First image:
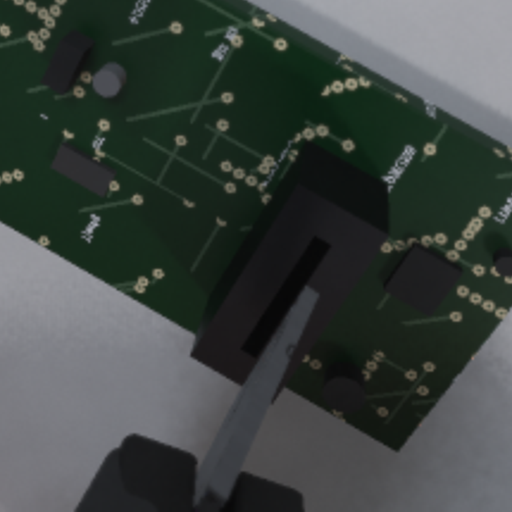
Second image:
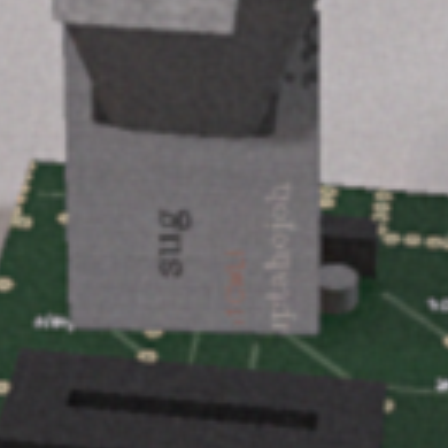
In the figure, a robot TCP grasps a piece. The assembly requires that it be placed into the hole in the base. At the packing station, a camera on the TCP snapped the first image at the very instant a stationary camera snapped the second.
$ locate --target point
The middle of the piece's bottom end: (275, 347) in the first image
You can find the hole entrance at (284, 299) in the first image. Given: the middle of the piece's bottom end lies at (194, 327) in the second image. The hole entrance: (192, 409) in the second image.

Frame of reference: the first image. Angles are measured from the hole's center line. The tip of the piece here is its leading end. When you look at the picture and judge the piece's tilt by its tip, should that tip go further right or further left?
The tip should go further left.
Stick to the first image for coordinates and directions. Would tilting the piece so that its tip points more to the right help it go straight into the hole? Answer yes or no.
no
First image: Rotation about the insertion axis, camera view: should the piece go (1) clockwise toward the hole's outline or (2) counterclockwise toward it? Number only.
1
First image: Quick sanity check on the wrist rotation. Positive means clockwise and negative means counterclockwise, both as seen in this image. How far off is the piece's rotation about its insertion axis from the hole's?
-2°
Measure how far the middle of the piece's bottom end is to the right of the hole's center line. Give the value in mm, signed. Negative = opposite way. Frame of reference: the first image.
0.0
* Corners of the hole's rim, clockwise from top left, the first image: (314, 235), (332, 245), (256, 358), (239, 349)
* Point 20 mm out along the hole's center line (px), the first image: (265, 408)
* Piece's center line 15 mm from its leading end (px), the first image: (235, 431)
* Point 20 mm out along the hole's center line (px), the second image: (197, 240)
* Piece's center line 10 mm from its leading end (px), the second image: (193, 231)
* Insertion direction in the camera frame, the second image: [0.01, 0.82, 0.57]
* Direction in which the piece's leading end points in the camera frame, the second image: [0.03, 0.92, 0.39]
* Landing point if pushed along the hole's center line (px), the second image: (192, 409)
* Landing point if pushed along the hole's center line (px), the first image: (284, 299)
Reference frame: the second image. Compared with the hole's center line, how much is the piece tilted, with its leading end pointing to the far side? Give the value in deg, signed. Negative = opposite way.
-12
